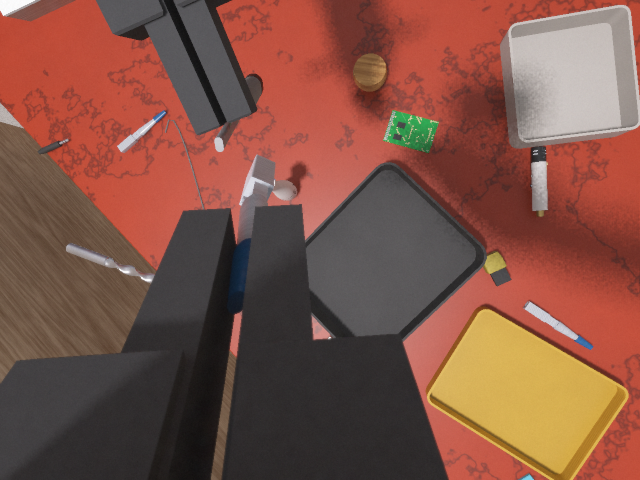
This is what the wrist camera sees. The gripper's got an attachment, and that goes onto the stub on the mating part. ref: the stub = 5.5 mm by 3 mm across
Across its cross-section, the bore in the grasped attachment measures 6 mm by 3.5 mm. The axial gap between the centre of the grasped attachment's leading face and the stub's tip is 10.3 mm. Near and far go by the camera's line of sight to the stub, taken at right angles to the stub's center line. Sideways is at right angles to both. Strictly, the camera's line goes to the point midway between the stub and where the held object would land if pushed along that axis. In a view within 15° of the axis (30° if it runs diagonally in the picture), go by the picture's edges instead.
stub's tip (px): (219, 144)
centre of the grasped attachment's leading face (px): (261, 170)
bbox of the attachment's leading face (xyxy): [246, 153, 276, 186]
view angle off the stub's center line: 23 deg
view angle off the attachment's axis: 18 deg
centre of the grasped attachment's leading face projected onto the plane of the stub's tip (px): (264, 159)
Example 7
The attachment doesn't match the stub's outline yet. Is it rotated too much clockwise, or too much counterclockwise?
It's rotated too much clockwise.
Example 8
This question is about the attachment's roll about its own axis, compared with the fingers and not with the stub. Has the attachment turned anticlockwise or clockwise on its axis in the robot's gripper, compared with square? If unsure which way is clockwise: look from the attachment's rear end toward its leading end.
clockwise
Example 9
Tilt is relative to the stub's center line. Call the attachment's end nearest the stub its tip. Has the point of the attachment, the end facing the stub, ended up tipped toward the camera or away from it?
Away from it
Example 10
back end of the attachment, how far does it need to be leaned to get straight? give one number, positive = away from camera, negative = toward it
+7°
